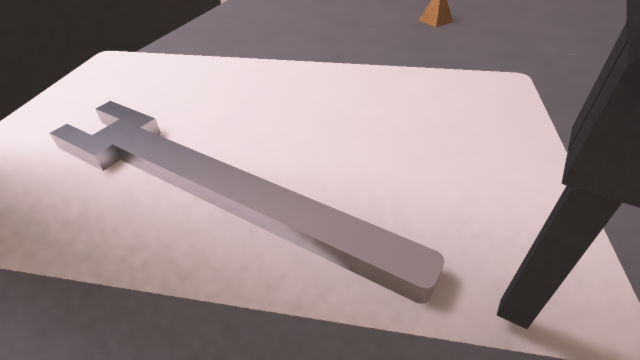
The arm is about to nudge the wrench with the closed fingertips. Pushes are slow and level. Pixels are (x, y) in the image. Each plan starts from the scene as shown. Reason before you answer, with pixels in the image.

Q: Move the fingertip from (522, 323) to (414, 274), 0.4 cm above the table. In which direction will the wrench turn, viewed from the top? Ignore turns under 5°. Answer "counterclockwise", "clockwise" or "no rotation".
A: Center of mass: (204, 176)
The line of the push goes through the center of mass.
That leaves almost no lever to turn it.
Answer: no rotation

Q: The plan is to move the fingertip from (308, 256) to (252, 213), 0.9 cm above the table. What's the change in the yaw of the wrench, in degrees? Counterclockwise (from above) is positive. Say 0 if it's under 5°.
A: Center of mass: (204, 176)
Looking along the push, its line passes 0.1 cm left of the center of mass.
That leaves almost no lever to turn it.
Answer: 0

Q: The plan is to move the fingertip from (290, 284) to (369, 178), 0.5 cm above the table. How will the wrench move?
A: Center of mass: (204, 176)
Looking along the push, its line passes 9.4 cm right of the center of mass.
Pushing on the right turns it counterclockwise.
Answer: It slides, and turns counterclockwise by about 25° (seen from above).

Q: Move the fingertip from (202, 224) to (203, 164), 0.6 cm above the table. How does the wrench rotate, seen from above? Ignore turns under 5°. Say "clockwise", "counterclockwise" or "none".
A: Center of mass: (204, 176)
Looking along the push, its line passes 0.1 cm left of the center of mass.
That leaves almost no lever to turn it.
Answer: none

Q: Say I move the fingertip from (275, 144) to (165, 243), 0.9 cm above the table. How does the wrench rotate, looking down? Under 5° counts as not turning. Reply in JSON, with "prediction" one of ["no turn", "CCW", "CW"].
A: Center of mass: (204, 176)
Looking along the push, its line passes 2.2 cm left of the center of mass.
Pushing on the left turns it clockwise.
Answer: {"prediction": "CW"}

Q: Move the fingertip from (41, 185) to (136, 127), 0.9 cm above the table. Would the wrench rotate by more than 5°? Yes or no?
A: Center of mass: (204, 176)
Looking along the push, its line passes 8.5 cm left of the center of mass.
Pushing on the left turns it clockwise.
Answer: Yes

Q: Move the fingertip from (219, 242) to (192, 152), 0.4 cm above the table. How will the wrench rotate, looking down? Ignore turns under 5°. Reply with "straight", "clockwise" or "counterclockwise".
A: Center of mass: (204, 176)
Looking along the push, its line passes 0.3 cm left of the center of mass.
That leaves almost no lever to turn it.
Answer: straight
